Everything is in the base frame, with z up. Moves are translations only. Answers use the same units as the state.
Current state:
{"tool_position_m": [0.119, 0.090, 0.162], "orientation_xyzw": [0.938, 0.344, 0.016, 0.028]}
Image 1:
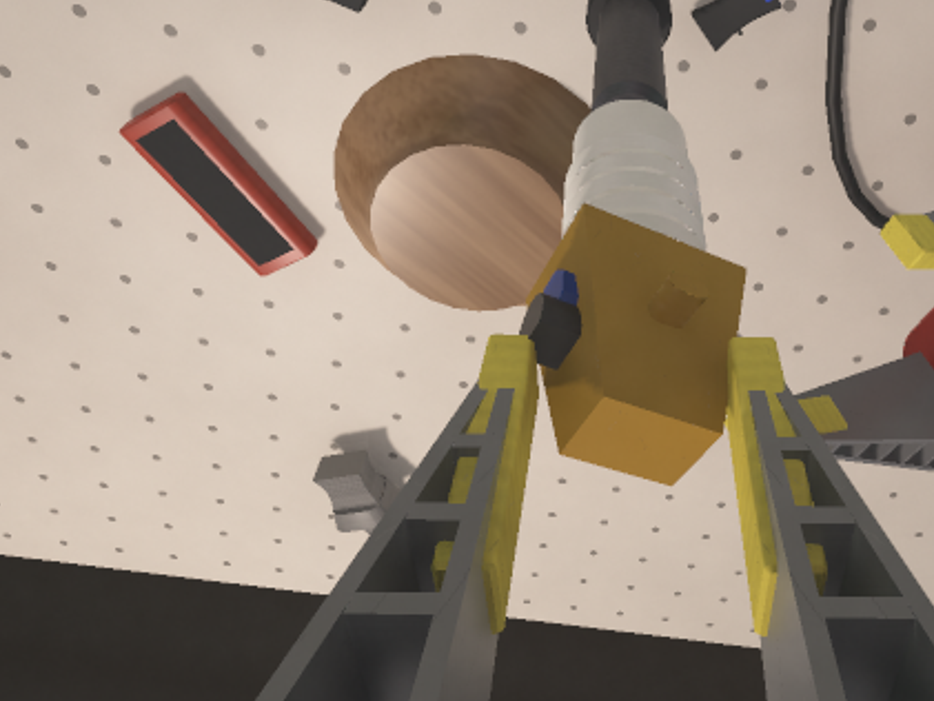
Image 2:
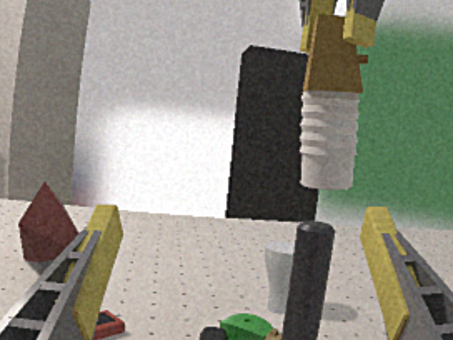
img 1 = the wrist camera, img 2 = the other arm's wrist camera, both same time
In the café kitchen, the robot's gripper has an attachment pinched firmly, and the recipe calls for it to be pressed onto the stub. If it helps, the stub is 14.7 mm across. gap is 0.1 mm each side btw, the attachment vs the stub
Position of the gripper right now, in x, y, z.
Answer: [0.119, 0.090, 0.162]
